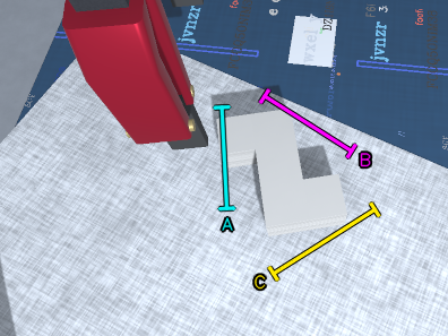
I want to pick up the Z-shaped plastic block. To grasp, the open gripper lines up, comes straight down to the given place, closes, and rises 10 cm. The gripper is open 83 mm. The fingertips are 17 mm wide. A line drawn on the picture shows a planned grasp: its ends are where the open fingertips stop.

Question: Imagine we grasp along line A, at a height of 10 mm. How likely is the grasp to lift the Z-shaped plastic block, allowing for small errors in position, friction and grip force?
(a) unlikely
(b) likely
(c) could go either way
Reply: b
